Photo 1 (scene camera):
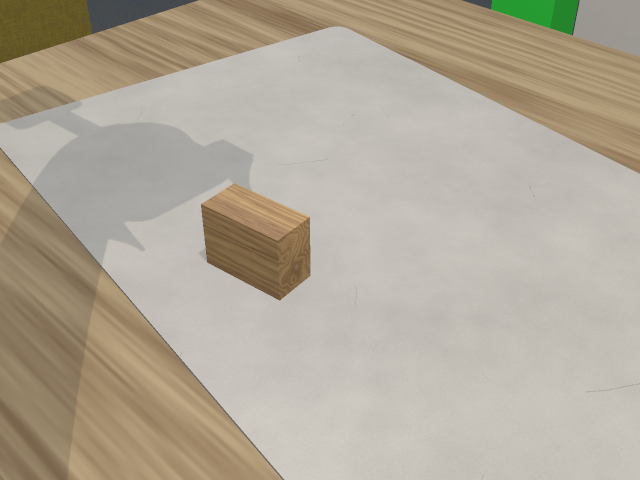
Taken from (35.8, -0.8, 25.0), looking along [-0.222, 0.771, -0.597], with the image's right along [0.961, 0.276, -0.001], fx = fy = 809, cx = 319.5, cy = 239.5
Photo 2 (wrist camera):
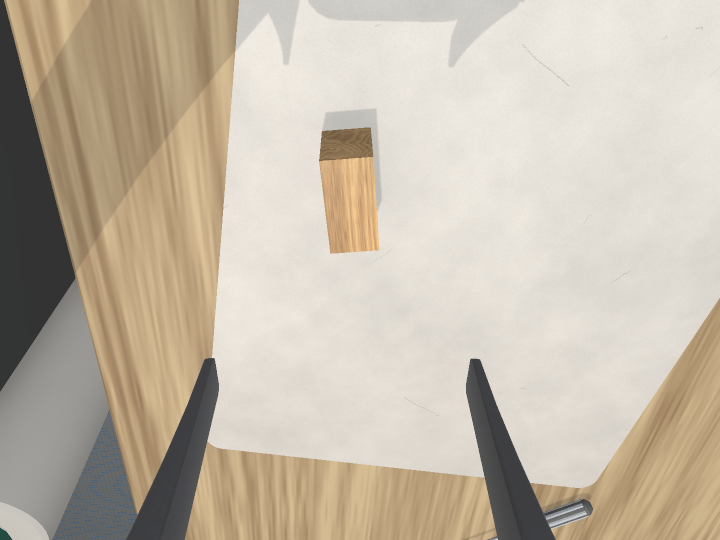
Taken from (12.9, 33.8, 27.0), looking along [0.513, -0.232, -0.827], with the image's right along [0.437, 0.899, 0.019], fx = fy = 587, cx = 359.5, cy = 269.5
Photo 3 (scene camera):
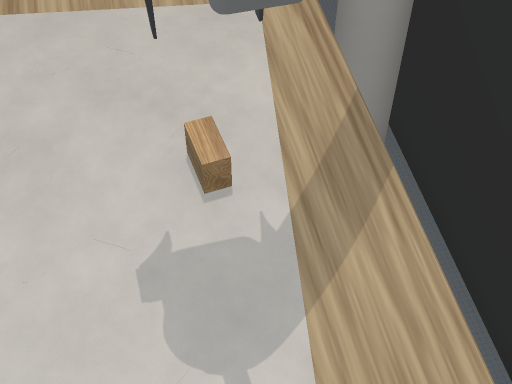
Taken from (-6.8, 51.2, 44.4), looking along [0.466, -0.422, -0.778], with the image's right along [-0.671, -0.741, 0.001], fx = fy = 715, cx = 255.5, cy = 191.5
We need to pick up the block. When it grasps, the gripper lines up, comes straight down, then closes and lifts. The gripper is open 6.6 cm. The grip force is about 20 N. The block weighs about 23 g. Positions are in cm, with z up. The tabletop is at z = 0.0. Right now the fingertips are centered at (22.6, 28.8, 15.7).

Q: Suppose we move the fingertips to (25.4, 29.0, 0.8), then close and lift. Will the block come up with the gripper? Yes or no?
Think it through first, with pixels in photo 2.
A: Open fingertips: (305, 194) and (438, 196)
Their height above the table: 0.8 cm
Way in: clear.
The fingers overlap it by 2.7 cm from their tips.
Width at the pads: 2.4 cm
Once gripped, the pads press on it about 5° from head-on.
Weight: about 23 g
Center of mass: (350, 190), 0.7 cm horizontally from the middle of where it's gripped
The pads can hold that.
Answer: Yes

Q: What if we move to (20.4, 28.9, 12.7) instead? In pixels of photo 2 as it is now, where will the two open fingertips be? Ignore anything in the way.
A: (194, 246) and (425, 248)

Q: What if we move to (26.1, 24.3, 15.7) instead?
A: (157, 493) and (370, 492)

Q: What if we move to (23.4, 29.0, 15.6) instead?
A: (241, 386) and (485, 386)

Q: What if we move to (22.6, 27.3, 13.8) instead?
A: (184, 343) and (407, 344)

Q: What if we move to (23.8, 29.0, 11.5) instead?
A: (264, 304) and (463, 305)

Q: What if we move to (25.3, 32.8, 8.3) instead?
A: (382, 243) and (557, 244)

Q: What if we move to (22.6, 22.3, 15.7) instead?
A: (26, 447) and (257, 446)

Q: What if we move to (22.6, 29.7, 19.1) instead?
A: (225, 473) and (536, 472)
